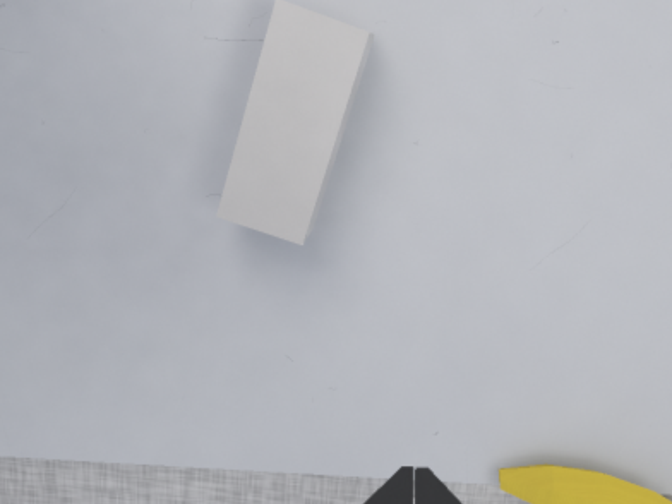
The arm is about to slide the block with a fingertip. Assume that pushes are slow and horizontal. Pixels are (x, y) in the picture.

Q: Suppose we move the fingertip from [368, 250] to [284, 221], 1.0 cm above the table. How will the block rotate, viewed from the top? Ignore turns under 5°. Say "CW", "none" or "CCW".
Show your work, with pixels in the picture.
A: In the picture, it goes mostly left.
The center of mass is at [296, 124].
The push's line passes below the center of mass.
Pushing left, below the center of mass, turns it clockwise.
Answer: CW
